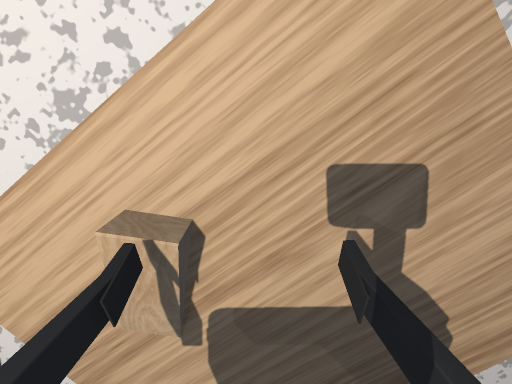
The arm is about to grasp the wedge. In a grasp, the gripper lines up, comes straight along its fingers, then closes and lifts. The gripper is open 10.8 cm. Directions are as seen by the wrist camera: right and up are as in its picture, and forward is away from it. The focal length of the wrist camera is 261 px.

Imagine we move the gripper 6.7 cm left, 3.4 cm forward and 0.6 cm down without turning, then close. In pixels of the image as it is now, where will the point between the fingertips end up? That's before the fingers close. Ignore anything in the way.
(141, 251)

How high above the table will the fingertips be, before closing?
1.8 cm

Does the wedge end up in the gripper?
Yes.

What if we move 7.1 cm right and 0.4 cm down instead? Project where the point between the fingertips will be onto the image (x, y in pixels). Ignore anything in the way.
(371, 261)

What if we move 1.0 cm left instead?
(220, 253)

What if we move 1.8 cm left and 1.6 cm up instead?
(206, 225)

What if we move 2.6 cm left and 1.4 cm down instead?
(190, 280)

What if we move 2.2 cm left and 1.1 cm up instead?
(199, 234)

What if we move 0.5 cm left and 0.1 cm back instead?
(230, 254)
